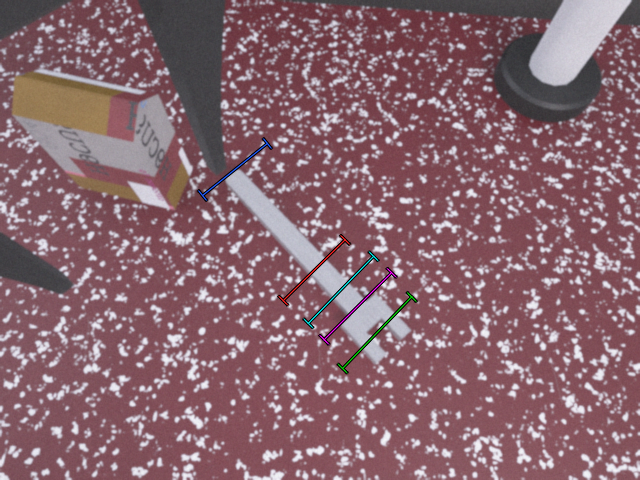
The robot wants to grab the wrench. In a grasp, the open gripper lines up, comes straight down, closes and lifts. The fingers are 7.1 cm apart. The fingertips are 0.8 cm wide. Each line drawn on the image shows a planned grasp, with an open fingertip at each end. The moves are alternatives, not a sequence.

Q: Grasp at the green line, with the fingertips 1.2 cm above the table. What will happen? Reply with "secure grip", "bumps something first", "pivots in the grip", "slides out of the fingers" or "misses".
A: misses

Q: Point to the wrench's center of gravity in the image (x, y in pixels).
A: (313, 263)

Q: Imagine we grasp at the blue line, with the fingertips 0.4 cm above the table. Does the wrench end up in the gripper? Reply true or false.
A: false
